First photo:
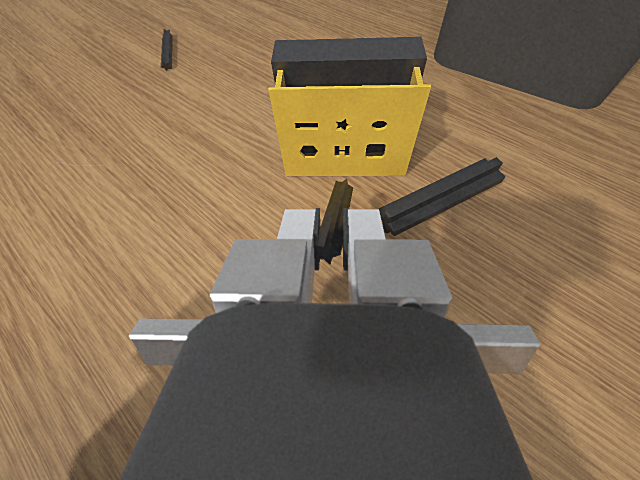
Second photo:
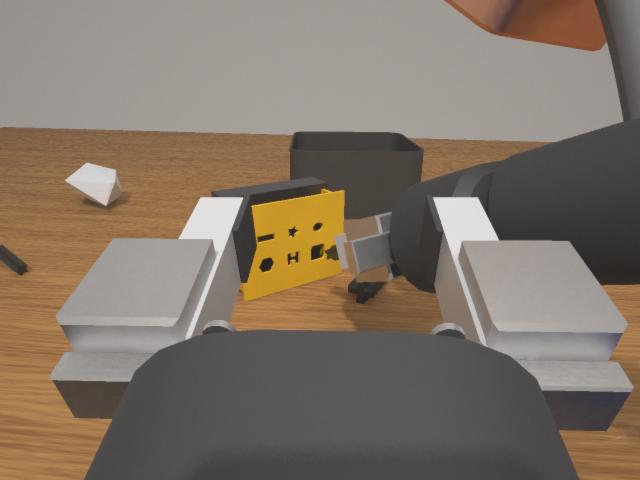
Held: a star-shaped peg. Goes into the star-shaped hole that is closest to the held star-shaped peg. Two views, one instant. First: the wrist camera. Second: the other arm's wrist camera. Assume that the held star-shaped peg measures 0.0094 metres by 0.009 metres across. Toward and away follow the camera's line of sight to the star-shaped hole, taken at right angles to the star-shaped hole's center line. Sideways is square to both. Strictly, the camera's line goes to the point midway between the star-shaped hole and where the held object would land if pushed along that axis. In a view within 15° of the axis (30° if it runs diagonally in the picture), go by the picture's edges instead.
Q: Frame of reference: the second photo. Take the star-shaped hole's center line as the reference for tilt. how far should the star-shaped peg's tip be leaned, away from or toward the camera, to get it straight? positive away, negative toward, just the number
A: -23°
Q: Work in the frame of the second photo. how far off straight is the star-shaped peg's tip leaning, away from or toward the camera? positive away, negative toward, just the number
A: +23°
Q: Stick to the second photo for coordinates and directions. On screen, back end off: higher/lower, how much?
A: Higher, 19°
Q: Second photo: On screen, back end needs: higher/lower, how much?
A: Lower, 19°
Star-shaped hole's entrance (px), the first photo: (342, 126)
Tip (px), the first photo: (343, 186)
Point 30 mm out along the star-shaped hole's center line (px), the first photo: (343, 164)
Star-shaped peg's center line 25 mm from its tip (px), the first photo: (337, 208)
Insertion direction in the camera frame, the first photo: [0.03, -0.86, 0.50]
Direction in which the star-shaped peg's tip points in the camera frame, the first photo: [0.16, -0.51, 0.85]
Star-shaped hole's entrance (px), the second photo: (293, 232)
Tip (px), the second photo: (330, 253)
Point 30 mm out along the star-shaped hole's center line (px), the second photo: (317, 246)
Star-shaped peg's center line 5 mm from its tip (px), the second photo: (334, 252)
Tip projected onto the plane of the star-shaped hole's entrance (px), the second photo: (293, 232)
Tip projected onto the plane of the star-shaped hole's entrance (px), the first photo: (342, 126)
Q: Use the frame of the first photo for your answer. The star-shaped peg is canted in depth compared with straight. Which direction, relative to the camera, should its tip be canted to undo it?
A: Toward the camera
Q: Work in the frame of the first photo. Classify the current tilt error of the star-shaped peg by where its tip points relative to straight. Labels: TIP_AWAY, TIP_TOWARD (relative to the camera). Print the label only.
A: TIP_AWAY
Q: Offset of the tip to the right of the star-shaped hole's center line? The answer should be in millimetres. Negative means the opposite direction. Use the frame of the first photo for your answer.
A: 0.0
